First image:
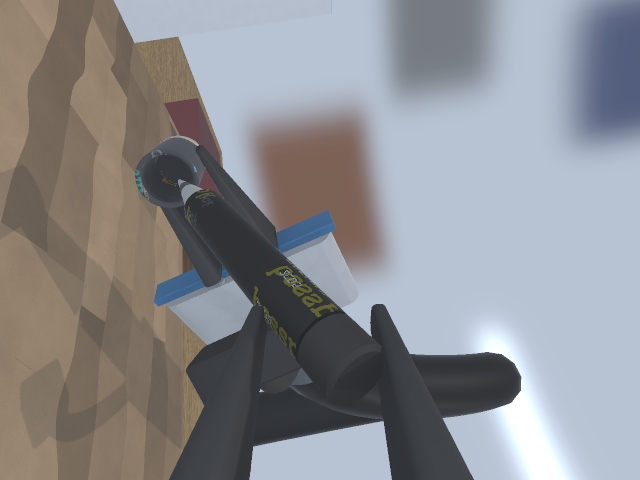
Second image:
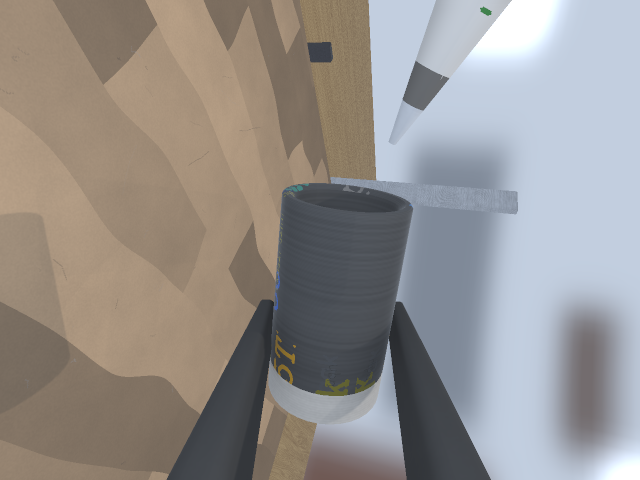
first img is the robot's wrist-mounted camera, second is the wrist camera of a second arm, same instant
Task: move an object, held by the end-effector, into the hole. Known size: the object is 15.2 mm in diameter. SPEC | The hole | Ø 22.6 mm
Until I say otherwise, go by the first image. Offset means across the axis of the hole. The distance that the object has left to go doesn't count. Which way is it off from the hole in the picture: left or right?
Right
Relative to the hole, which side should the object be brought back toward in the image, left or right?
Left
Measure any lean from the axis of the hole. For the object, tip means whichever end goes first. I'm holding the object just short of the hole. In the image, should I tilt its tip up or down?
Down
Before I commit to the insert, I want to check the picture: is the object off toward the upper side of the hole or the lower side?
It's off toward the upper side in the picture.
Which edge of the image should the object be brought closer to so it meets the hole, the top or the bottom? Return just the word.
bottom
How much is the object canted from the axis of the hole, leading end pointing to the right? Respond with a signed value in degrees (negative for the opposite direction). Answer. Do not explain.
-22.1
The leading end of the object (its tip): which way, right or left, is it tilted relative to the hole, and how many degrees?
Left, 22.1°
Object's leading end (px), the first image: (179, 181)
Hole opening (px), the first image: (167, 179)
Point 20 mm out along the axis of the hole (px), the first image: (159, 191)
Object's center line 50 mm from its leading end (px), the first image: (221, 226)
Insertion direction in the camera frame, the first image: [-0.20, -0.38, 0.91]
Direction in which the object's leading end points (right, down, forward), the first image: [-0.55, -0.42, 0.72]
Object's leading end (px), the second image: (392, 143)
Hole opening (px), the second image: (347, 196)
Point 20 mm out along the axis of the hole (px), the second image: (360, 96)
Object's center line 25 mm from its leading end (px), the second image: (465, 9)
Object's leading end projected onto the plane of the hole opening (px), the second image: (382, 201)
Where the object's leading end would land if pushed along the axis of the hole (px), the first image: (183, 174)
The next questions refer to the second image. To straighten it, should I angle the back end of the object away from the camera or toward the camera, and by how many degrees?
Away from the camera, 13.5 degrees
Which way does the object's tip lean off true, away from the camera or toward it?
Away
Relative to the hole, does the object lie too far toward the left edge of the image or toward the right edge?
It lies too far toward the right edge.
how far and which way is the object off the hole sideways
7 mm right
